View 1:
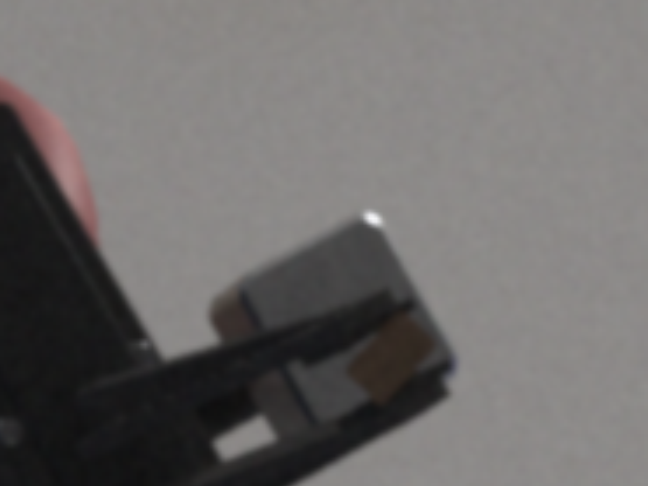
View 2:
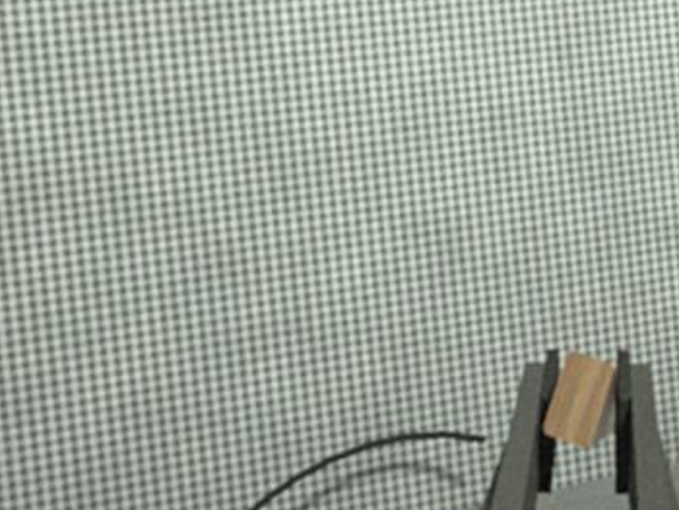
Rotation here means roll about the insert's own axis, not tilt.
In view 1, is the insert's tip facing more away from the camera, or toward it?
toward

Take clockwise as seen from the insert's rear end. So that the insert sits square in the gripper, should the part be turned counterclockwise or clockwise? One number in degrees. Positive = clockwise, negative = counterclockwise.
-17

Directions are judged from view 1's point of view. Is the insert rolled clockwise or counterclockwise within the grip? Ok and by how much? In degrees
counterclockwise, 17 degrees

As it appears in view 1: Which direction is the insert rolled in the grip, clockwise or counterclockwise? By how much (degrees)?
counterclockwise, 17 degrees
